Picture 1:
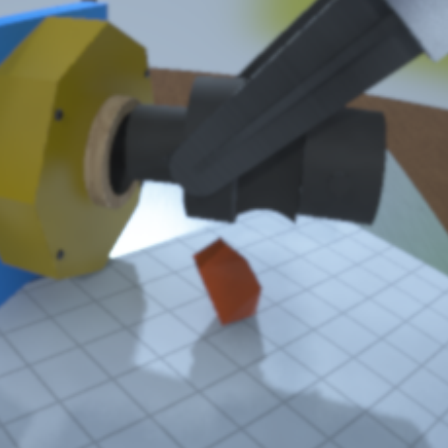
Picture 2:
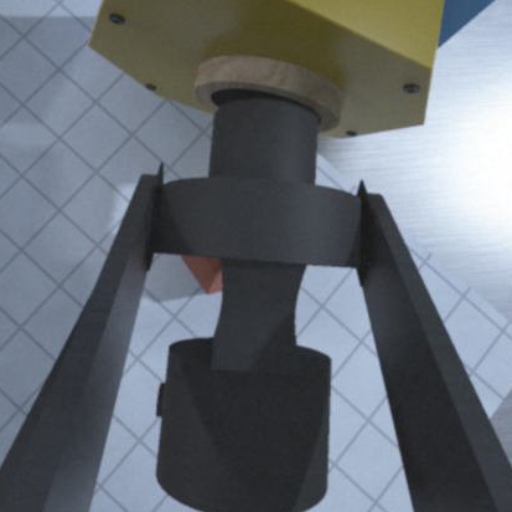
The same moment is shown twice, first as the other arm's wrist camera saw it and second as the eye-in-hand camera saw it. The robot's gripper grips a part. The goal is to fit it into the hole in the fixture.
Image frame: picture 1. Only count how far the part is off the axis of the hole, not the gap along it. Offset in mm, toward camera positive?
1.8 mm
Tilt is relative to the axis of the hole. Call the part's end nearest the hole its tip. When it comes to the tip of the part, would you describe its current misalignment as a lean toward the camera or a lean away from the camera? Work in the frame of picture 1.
Toward
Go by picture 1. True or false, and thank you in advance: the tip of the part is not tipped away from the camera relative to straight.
True
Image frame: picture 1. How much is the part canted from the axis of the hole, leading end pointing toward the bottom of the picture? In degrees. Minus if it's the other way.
+6
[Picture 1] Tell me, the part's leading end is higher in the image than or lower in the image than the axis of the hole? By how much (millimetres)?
Higher, 5.5 mm
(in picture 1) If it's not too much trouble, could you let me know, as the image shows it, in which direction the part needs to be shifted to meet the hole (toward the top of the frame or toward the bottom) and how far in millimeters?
Toward the bottom of the frame, 5.5 mm
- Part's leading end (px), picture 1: (135, 142)
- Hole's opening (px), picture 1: (127, 153)
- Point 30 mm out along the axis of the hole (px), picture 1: (195, 168)
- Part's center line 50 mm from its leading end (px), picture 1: (257, 153)
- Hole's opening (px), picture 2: (265, 110)
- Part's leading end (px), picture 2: (265, 116)
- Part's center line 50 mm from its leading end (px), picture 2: (254, 283)
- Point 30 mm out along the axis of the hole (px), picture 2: (245, 201)
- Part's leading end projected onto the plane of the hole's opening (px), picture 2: (268, 105)
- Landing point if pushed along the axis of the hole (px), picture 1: (127, 140)
